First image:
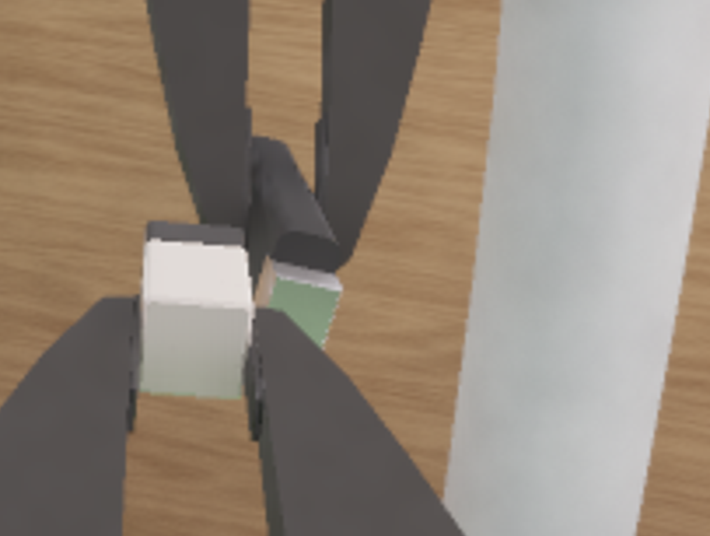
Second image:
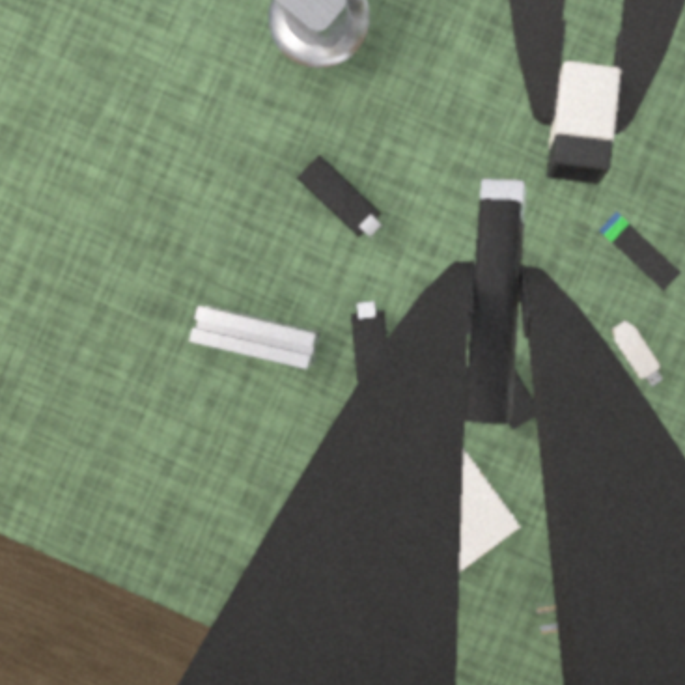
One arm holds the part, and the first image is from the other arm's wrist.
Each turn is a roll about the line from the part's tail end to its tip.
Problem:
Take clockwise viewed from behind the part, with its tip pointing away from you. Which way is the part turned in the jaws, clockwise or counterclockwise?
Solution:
Counterclockwise
